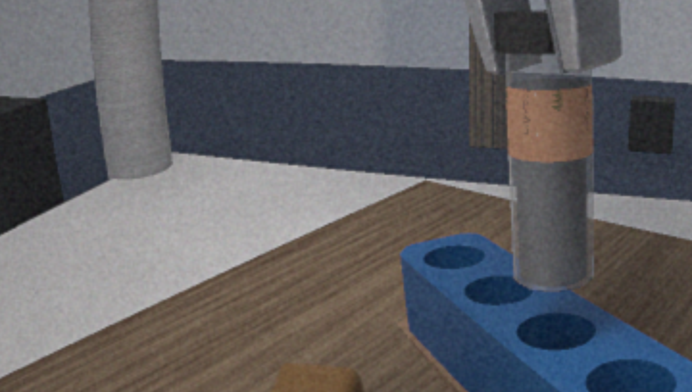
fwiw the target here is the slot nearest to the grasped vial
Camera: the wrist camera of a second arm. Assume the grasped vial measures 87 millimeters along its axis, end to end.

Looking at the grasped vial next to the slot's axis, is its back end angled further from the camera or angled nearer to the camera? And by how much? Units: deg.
0°

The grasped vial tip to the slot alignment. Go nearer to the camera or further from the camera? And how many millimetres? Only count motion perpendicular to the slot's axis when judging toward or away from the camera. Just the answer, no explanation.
0.3 mm nearer
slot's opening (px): [556, 330]
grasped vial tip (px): [553, 276]
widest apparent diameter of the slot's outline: 79 px
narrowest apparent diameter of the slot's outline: 38 px
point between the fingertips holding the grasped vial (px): [550, 68]
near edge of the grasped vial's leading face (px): [554, 292]
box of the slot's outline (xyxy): [516, 312, 595, 350]
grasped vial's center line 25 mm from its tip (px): [551, 205]
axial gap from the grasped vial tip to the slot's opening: 20.3 mm
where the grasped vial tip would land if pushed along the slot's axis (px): [555, 330]
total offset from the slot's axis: 0.4 mm
